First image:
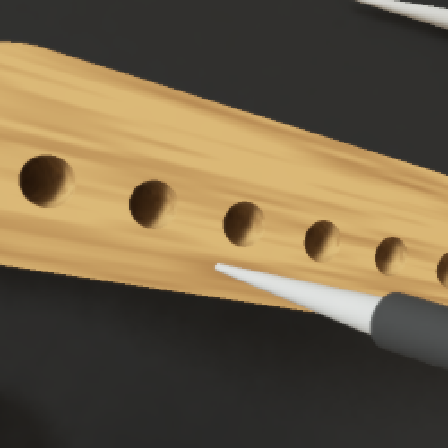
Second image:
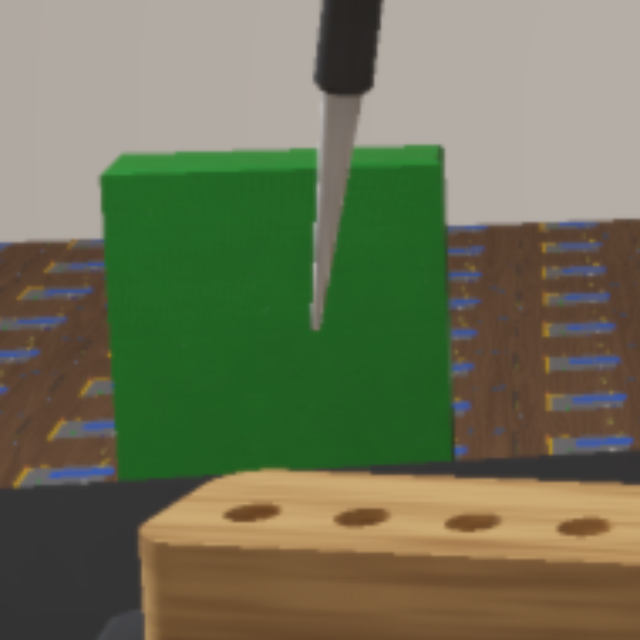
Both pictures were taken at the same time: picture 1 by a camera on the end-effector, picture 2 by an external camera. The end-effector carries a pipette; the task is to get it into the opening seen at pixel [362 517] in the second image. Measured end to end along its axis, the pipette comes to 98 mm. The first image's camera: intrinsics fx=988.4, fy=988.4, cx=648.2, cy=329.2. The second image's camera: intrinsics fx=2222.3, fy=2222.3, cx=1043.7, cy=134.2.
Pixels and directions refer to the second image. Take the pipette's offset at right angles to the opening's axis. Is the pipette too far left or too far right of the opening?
left

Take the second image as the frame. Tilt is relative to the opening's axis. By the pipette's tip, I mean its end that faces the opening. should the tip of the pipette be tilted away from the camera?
no

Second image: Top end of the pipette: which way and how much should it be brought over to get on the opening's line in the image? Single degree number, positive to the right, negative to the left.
-8°

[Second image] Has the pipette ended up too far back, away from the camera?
No

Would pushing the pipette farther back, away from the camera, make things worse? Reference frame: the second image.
No

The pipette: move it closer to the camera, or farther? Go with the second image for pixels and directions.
Farther
